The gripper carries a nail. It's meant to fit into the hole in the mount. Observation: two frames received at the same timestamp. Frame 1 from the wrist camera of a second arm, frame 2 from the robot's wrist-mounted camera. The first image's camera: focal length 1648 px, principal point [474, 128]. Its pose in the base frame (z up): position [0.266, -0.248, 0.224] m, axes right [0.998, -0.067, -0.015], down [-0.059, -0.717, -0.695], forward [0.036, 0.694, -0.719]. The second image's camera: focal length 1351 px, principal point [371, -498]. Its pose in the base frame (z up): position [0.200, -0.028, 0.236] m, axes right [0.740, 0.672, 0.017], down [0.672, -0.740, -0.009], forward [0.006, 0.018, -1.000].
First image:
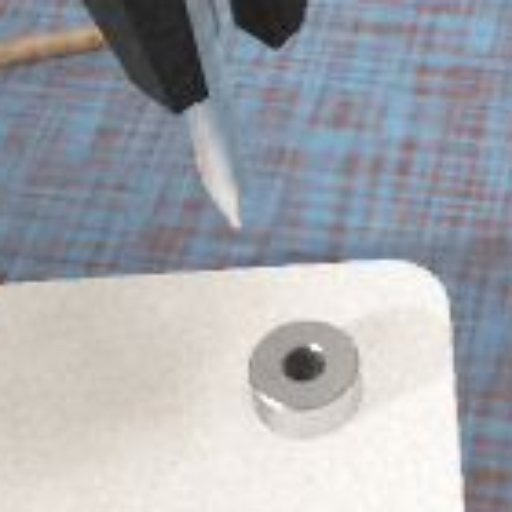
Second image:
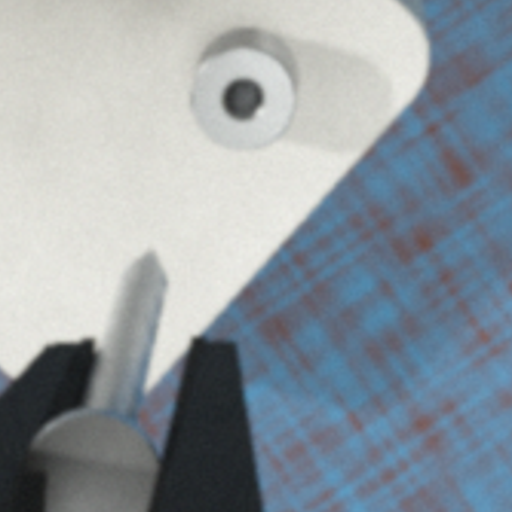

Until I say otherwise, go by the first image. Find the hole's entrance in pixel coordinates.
[303, 362]
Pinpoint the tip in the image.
[237, 226]
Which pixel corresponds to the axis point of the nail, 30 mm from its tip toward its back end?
[195, 37]
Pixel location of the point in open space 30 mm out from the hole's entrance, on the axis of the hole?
[283, 227]
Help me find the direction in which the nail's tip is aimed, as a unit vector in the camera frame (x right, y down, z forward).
[0.06, 0.75, 0.66]
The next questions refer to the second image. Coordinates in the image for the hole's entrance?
[243, 99]
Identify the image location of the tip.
[151, 251]
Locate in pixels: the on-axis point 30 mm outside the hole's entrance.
[225, 199]
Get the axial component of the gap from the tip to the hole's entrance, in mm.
38.7 mm
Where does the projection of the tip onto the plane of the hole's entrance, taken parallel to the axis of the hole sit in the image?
[189, 112]
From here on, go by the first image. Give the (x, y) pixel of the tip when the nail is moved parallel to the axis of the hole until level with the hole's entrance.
[269, 405]
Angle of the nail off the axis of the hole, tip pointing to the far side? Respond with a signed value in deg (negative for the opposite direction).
-5
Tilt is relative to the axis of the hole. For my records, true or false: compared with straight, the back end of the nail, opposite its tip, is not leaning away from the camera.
False
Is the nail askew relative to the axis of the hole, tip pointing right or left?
Right
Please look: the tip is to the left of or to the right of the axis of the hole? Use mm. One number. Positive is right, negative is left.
-5.8
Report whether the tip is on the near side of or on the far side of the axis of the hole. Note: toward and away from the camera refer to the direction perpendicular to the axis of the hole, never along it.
Near side
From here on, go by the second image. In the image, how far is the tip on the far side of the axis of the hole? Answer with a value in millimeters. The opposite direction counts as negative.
3.7
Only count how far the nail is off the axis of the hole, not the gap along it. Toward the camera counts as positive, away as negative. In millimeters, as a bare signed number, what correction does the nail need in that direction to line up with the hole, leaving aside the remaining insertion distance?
3.7
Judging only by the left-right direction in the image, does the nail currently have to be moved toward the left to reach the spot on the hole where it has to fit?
No
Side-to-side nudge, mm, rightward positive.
7.6 mm
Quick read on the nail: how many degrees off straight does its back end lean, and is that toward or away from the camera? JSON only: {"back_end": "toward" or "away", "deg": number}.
{"back_end": "toward", "deg": 6}
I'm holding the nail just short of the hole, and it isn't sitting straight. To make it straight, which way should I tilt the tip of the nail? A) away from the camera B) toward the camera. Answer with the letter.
B
